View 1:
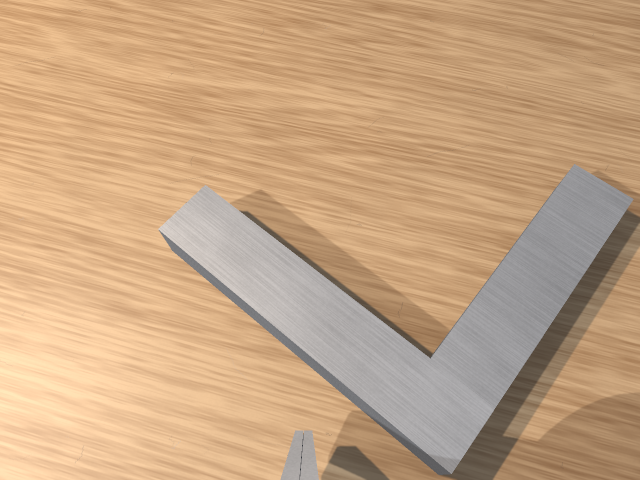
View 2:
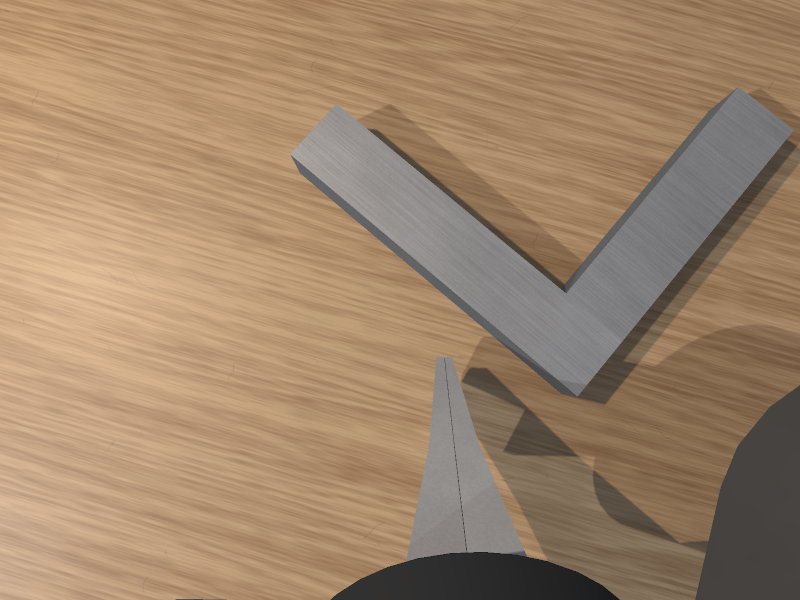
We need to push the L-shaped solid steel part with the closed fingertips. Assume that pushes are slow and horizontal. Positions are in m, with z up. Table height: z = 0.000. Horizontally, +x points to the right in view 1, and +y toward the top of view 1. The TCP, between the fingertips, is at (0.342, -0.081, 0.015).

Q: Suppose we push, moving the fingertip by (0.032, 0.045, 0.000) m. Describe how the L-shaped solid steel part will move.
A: It slides along with almost no turn.
